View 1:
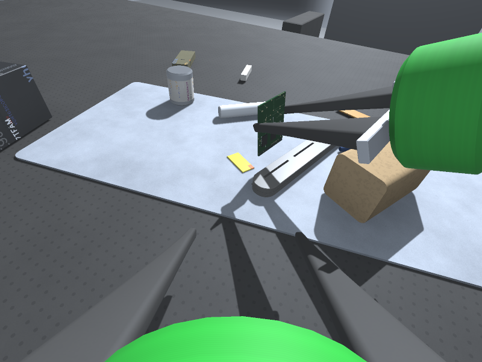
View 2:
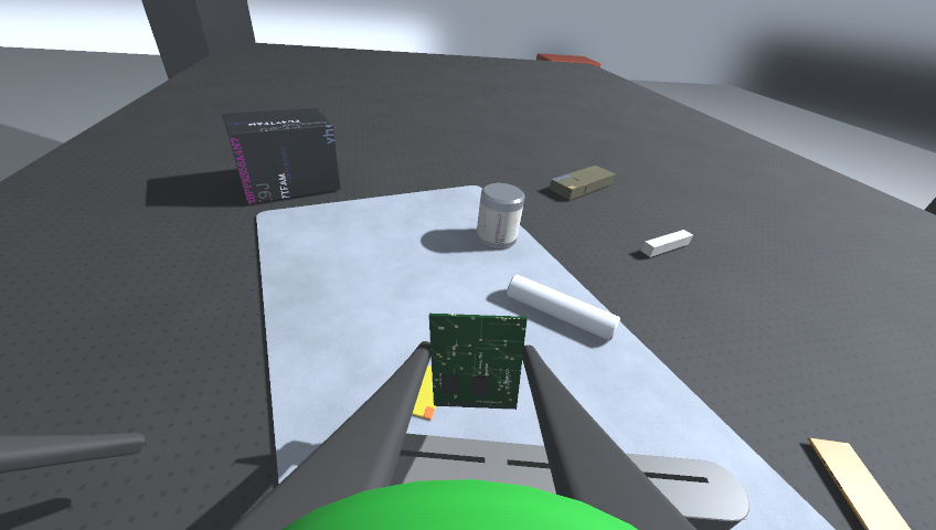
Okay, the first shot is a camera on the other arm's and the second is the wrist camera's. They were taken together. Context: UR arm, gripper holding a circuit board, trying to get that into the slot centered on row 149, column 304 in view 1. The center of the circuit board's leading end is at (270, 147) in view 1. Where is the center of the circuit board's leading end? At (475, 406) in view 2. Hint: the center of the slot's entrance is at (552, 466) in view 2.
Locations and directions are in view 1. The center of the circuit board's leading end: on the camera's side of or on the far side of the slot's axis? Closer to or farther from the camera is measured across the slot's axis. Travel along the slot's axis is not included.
camera's side

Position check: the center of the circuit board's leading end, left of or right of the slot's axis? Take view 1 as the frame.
left

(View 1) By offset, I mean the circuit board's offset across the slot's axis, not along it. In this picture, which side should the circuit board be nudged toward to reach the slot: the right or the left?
It should be nudged toward the right.

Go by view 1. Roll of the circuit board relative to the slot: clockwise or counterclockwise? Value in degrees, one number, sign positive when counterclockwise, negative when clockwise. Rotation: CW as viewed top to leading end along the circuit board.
0

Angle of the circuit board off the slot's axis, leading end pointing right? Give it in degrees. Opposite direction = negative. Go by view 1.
+6
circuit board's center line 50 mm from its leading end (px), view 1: (272, 103)
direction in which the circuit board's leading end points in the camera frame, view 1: [0.05, 0.73, 0.68]
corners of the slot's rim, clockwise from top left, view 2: (507, 459), (596, 467), (597, 473), (507, 465)
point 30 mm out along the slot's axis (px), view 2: (568, 429)
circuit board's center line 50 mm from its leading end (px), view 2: (477, 325)
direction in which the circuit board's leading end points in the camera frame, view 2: [-0.01, 0.85, 0.52]
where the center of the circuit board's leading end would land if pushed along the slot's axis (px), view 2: (473, 415)
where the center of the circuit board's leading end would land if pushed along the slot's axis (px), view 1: (269, 153)

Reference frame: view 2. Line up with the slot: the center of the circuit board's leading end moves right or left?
right

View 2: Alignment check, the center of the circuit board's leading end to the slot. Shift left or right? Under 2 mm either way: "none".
right
